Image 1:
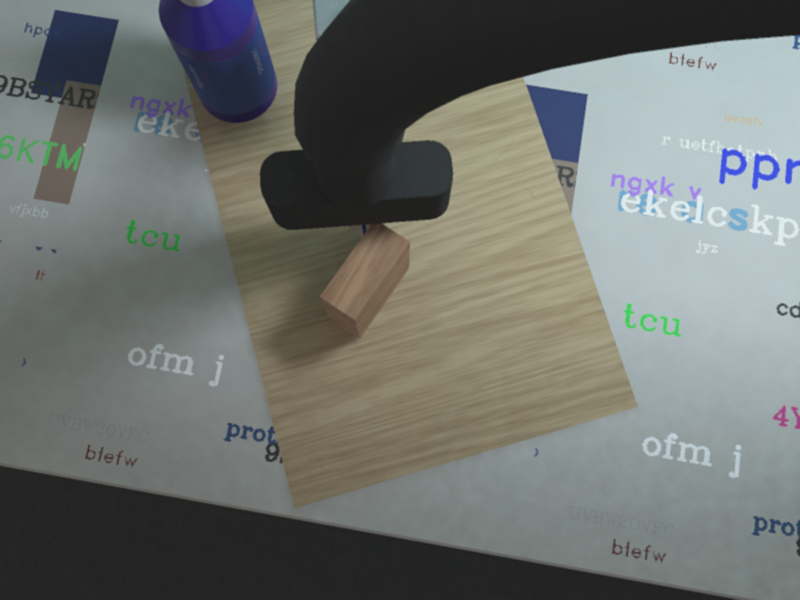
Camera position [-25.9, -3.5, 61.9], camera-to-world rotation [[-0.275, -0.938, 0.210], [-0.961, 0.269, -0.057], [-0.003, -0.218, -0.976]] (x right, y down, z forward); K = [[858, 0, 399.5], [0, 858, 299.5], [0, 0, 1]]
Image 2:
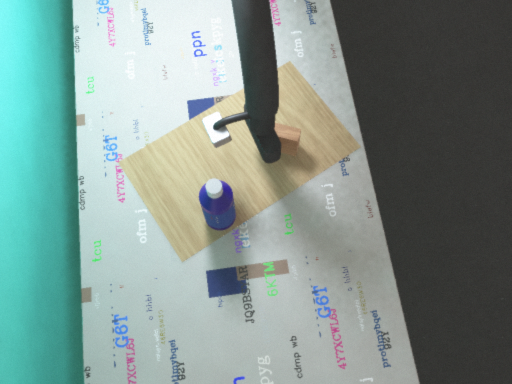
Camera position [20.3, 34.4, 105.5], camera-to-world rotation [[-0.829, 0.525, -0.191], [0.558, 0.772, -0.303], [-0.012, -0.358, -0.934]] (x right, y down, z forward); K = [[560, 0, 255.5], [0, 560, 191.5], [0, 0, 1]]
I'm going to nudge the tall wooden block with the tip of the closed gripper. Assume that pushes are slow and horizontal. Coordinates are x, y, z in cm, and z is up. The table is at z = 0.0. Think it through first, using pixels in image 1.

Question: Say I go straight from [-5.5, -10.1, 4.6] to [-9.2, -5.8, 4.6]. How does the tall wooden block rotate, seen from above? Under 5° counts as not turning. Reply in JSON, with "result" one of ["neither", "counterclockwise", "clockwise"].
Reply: Center of mass: [367, 281]
Path: [413, 180] to [367, 244]
Looking along the push, its line passes 1.3 cm right of the center of mass.
Pushing on the right turns it counterclockwise.
Answer: {"result": "counterclockwise"}
